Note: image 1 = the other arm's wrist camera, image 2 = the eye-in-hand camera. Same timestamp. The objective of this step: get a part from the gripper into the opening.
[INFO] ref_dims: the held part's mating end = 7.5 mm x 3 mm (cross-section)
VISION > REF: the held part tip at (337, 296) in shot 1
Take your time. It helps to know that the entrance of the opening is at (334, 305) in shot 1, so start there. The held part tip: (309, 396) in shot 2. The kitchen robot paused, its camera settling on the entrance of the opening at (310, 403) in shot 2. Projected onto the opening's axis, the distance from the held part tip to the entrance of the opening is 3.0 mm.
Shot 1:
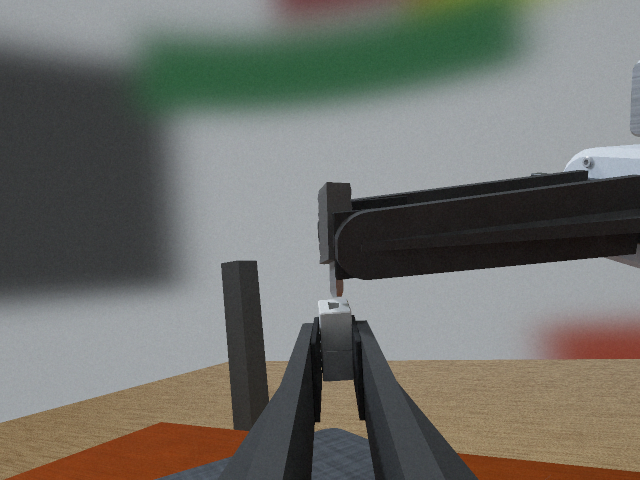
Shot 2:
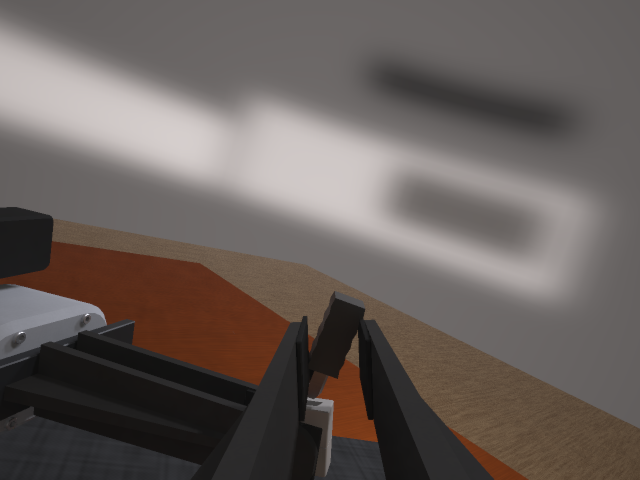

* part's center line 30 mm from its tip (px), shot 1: (334, 212)
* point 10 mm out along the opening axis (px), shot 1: (332, 277)
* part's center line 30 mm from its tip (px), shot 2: (340, 323)
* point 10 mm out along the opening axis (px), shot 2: (312, 376)
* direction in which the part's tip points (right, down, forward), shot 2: [-0.36, 0.92, 0.16]
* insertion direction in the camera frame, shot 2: [-0.05, 1.00, 0.07]
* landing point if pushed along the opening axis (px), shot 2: (309, 404)
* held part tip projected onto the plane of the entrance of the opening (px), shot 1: (337, 305)
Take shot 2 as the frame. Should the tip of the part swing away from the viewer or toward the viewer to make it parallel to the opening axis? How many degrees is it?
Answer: toward, 6°
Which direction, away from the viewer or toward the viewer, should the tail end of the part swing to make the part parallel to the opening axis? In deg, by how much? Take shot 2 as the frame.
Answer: away, 6°
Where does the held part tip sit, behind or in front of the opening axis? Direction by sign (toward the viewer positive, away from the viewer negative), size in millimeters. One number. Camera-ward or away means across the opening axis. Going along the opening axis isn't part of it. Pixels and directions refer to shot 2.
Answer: 1
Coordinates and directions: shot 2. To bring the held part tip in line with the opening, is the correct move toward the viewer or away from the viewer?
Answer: away
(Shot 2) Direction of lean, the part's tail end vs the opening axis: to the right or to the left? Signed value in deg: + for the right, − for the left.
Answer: 18
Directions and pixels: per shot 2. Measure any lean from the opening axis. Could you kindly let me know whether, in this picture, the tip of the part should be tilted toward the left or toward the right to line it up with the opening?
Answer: The tip should be tilted toward the right.
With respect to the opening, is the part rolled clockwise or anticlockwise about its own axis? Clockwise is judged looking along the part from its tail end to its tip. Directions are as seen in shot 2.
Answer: anticlockwise
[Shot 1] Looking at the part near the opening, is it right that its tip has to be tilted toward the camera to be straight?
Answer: No
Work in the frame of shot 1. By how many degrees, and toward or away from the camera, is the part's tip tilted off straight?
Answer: 19 degrees, toward the camera.
